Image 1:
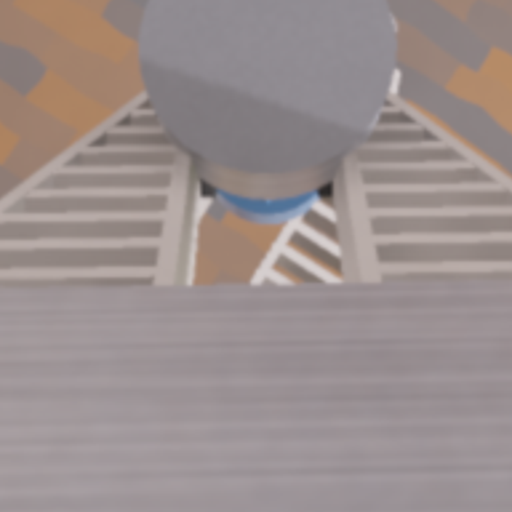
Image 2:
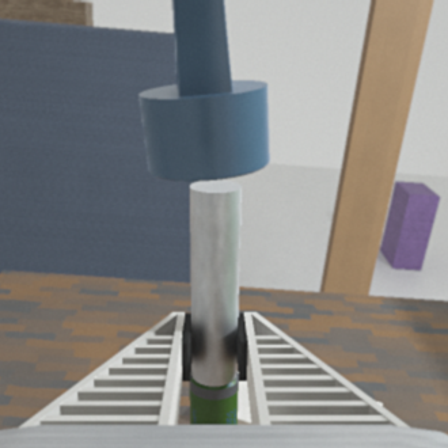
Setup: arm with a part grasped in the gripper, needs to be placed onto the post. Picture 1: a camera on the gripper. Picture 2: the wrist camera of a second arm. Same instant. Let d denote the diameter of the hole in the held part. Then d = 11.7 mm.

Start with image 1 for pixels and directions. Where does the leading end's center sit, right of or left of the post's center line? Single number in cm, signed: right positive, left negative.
-1.68
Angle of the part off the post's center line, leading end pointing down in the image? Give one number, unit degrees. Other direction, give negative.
1.5
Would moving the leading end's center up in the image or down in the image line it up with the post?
Up
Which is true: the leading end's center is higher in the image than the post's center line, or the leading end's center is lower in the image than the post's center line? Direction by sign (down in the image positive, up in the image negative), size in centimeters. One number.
2.47
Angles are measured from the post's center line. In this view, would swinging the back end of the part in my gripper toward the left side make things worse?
Yes
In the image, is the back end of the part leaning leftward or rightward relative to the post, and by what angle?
Leftward, 4.6°
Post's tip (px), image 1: [363, 28]
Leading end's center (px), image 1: [268, 162]
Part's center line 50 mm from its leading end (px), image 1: [268, 80]
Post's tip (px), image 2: [215, 186]
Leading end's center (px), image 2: [209, 165]
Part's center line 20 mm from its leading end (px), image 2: [197, 21]
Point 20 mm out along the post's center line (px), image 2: [216, 82]
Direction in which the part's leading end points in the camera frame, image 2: [0.07, 0.87, 0.50]
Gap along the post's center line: 1.05 cm
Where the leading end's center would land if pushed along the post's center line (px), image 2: [208, 230]
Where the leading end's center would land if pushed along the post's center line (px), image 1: [263, 172]
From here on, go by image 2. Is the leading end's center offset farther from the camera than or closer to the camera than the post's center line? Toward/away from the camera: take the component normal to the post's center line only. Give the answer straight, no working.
Closer
